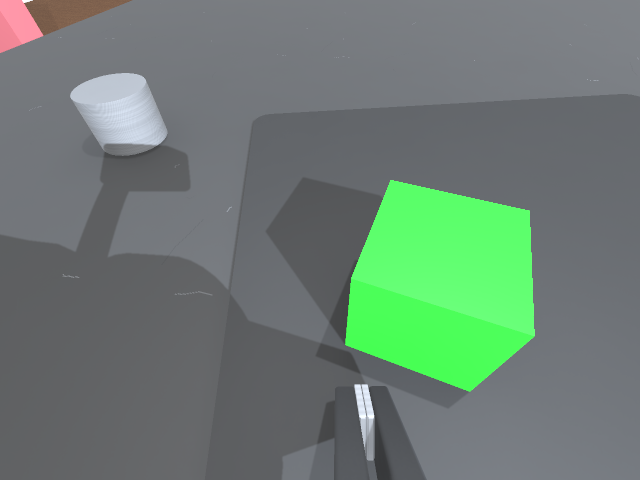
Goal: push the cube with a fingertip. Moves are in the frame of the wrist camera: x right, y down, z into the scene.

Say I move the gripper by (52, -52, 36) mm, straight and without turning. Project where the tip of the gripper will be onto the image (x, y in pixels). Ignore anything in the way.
(464, 249)

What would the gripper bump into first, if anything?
The cube

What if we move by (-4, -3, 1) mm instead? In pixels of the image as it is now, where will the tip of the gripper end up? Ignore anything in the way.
(349, 391)
